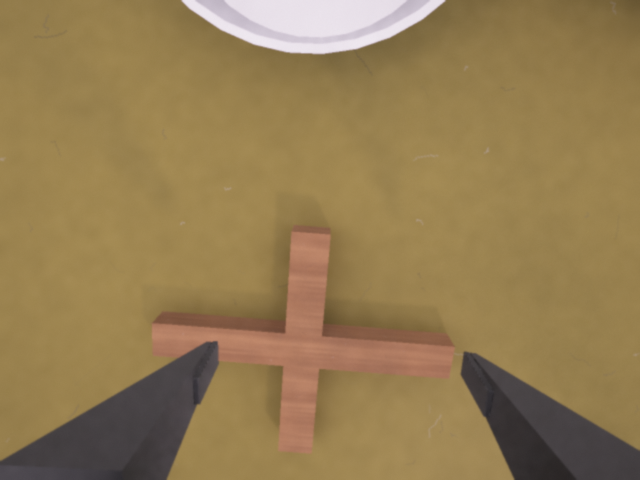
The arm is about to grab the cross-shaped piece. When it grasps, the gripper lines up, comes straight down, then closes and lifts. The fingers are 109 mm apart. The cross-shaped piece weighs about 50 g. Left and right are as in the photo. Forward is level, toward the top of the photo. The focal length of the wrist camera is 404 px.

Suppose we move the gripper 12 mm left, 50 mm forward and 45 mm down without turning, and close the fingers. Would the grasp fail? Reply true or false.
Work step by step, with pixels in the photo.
Open fingertips: (211, 222) and (419, 231)
Their height above the table: 7 mm
Way in: clear.
The fingers overlap it by 8 mm from their tips.
Width at the pads: 19 mm
Once gripped, the pads press on it head-on.
Weight: about 50 g
Center of mass: (303, 344), 66 mm horizontally from the middle of where it's gripped
The pads can hold that.
Answer: false

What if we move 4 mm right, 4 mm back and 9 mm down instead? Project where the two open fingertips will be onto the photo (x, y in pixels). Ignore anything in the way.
(232, 351) and (463, 361)

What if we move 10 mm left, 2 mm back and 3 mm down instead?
(199, 351) and (437, 361)

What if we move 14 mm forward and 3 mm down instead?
(218, 321) and (462, 332)

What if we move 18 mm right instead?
(257, 352) and (501, 363)
